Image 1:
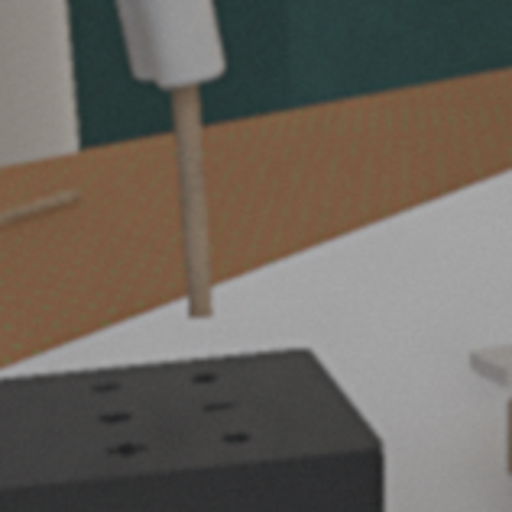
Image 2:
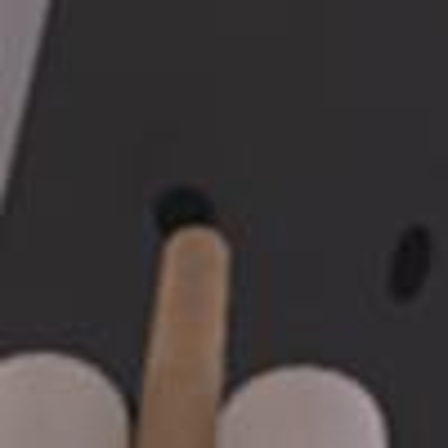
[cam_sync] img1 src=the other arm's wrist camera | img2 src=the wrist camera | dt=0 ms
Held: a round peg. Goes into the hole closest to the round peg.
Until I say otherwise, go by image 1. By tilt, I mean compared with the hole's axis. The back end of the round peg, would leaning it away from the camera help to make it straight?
No
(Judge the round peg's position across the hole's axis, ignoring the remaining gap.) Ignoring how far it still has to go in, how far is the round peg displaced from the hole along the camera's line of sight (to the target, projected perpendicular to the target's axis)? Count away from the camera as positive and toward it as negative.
-0.9 mm
